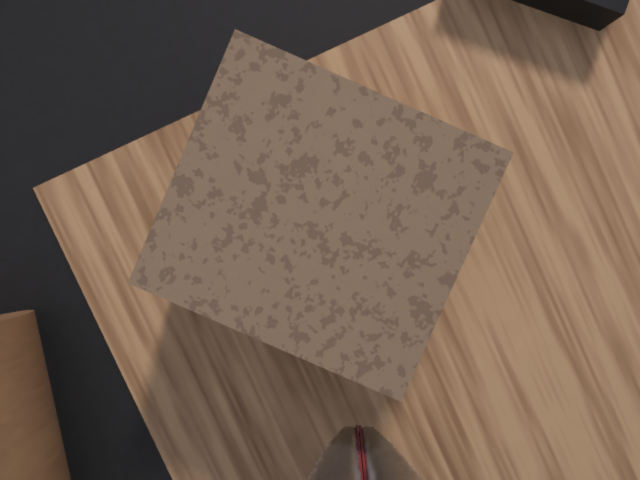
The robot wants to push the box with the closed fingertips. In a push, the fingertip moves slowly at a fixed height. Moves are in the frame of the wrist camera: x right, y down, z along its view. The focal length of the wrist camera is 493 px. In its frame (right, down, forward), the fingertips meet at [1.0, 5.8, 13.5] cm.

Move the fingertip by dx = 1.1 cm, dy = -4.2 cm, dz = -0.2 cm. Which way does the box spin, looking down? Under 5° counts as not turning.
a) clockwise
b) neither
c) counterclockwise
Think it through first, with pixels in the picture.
The push goes from [357, 451] to [398, 297].
In the picture, it goes mostly up.
The center of mass is at [319, 218].
The push's line passes right of the center of mass.
Pushing up, right of the center of mass, turns it counterclockwise.
Answer: c

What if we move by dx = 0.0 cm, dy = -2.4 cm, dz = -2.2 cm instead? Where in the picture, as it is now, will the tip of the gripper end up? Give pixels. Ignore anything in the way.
[364, 388]

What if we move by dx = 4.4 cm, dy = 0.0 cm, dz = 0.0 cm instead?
[516, 451]
